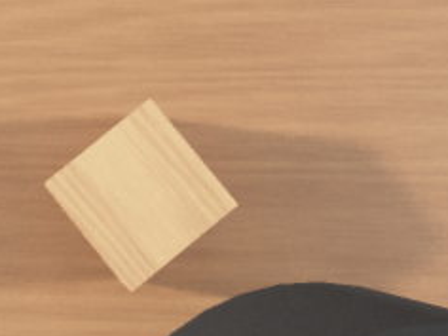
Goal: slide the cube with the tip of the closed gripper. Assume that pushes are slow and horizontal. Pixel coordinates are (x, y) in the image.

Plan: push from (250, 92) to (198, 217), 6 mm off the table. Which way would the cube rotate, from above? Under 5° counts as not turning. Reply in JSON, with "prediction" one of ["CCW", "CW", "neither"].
{"prediction": "CW"}

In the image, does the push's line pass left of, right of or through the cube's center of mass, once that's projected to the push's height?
Right of it

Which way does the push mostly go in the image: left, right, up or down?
down
